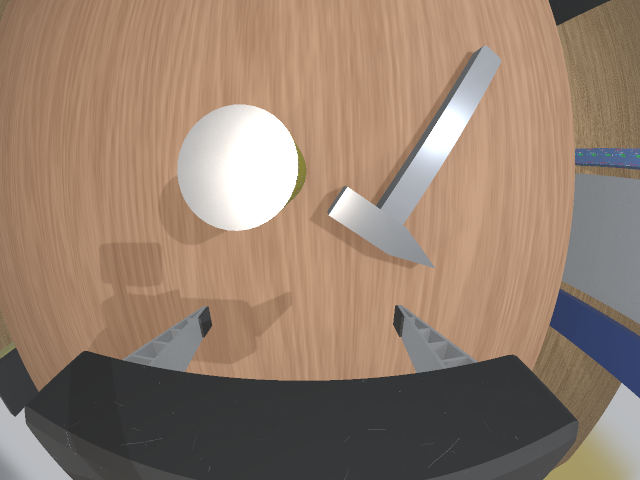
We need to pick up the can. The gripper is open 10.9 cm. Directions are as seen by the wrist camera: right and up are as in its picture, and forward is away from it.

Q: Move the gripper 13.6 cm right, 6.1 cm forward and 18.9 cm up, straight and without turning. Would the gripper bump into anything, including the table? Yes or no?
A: Yes

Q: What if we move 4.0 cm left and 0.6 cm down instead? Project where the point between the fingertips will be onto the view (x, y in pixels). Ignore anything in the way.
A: [234, 325]

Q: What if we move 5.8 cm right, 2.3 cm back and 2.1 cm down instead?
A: [409, 366]

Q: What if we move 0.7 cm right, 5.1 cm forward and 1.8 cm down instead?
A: [314, 322]

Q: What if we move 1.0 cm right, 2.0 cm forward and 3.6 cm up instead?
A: [317, 253]

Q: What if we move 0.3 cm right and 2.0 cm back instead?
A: [303, 330]

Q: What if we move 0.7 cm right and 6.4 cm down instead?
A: [313, 410]

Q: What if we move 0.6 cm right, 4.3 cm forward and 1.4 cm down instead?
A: [312, 319]

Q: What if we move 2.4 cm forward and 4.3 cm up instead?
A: [302, 242]
